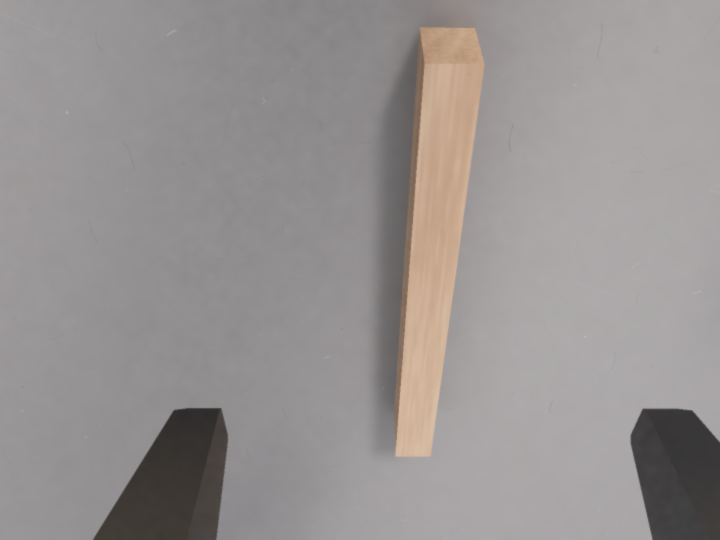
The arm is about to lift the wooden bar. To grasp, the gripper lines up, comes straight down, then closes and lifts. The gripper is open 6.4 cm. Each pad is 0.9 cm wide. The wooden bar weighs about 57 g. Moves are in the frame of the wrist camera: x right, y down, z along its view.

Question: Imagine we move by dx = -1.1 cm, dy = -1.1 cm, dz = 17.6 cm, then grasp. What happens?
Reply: A finger hits the wooden bar on the way in.

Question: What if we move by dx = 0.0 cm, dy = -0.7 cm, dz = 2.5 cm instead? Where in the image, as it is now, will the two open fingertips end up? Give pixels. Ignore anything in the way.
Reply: (250, 355) and (584, 355)

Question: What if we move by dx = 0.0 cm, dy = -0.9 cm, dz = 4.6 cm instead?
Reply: (264, 336) and (554, 336)
